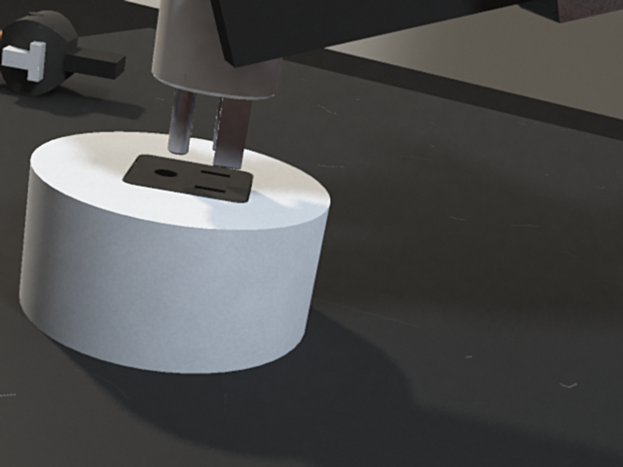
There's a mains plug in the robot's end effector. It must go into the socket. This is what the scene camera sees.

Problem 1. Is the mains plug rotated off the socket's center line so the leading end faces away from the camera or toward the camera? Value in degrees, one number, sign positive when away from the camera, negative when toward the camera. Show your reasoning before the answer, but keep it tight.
Leading end at [203, 156]
20 mm back along its center line: [216, 69]
If it were straight, that would be at [216, 69]
The difference has a component of 0.0 px away from the camera
At about 0.83 px/mm, that's 0.0 / 0.83 = 0.0 mm
Its back end leans asin(0.0 / 20) = 0° that way
Final answer: 0

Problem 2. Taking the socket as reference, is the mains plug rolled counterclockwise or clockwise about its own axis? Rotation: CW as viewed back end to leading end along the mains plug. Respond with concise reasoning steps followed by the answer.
Across its leading end, its midline runs from [167, 151] to [239, 161]
Matched to the socket, that would run from [167, 149] to [239, 162]
So it's rolled about 7° counterclockwise
Final answer: counterclockwise

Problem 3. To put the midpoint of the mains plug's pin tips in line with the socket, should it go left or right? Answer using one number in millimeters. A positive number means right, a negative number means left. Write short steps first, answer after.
Leading end at [203, 156], socket at [191, 177]
Gap along the axis ≈ 6.6 mm
Pushed straight in, it lands at [199, 183]
Its miss has a component of 9.2 px right
Scale that way ≈ 4.37 px/mm
Offset = 9.2 / 4.37 = 2.1 mm
Final answer: -2.1

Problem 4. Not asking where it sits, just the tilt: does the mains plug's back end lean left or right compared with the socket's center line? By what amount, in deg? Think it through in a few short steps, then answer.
Leading end at [203, 156]
20 mm back along its center line: [216, 69]
If it were straight, that would be at [216, 69]
The difference has a component of 0.0 px left
At about 4.58 px/mm, that's 0.0 / 4.58 = 0.0 mm
Its back end leans asin(0.0 / 20) = 0° that way
Final answer: 0 degrees

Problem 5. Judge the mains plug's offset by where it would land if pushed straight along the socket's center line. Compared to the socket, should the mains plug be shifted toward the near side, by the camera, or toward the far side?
Toward the far side, 3.8 mm.

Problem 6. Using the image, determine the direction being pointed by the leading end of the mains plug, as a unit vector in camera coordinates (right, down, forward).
[-0.18, 0.93, 0.33]

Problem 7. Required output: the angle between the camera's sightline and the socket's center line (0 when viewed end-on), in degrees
73

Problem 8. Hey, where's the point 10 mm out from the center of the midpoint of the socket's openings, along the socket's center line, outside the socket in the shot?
[197, 136]

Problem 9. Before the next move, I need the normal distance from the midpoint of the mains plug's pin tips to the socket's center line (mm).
4.3
